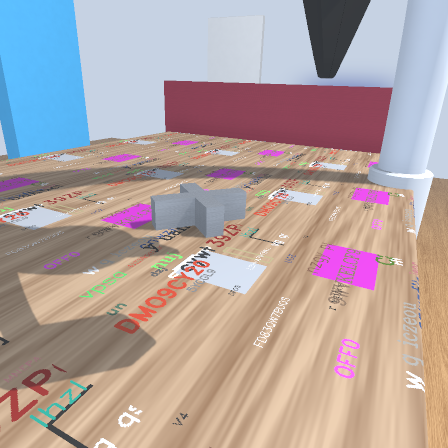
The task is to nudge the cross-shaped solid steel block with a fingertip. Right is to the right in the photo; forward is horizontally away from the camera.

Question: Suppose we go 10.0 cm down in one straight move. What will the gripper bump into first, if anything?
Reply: Nothing
